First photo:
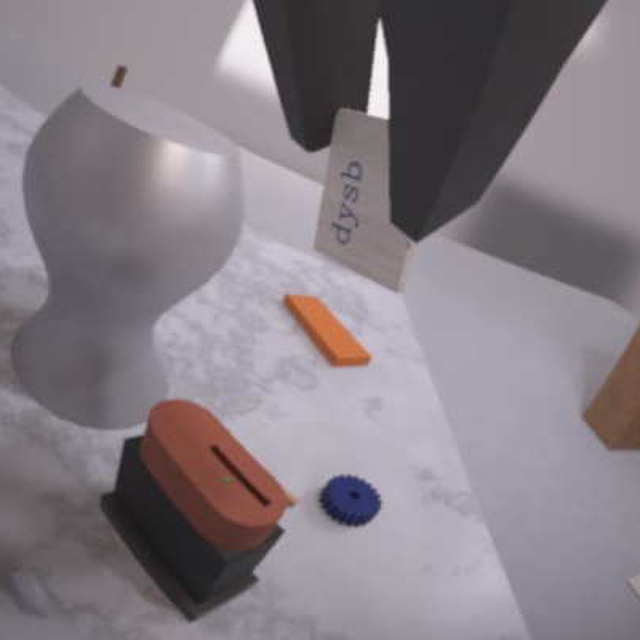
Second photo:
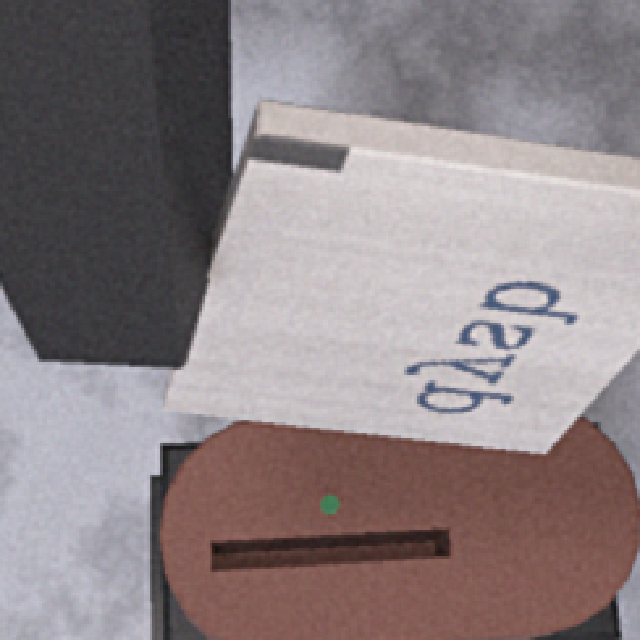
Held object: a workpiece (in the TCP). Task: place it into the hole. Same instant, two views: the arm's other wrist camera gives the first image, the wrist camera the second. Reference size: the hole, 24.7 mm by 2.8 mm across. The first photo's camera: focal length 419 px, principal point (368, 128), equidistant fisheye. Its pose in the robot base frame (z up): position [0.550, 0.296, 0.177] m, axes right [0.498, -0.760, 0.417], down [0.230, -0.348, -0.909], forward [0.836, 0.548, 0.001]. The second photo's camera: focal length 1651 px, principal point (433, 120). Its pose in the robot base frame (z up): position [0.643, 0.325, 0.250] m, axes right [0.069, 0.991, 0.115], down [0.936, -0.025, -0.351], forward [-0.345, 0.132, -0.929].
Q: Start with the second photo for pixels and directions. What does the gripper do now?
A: Tilt the workpiece's top 9 deg to the left and 11 deg toward the bottom of the picture, pivoting on its bottom. Roll it 7 deg anticlockwise, as seen from its top. Shift the workpiece 3 mm to the right. Then slide it straight in.
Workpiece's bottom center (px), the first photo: (354, 270)
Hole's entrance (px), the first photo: (238, 474)
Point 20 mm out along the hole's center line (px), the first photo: (259, 434)
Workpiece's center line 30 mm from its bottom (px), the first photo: (382, 127)
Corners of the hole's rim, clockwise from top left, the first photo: (207, 446), (215, 444), (271, 502), (264, 506)
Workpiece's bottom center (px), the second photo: (358, 417)
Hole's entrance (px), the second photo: (331, 548)
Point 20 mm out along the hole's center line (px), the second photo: (344, 524)
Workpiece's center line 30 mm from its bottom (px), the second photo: (504, 177)
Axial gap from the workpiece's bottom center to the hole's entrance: 75 mm
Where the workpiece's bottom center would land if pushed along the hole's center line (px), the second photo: (305, 550)
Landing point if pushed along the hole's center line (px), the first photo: (244, 481)
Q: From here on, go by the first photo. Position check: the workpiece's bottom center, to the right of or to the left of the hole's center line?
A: Right
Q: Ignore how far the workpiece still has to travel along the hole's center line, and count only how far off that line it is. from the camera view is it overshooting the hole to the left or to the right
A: to the right
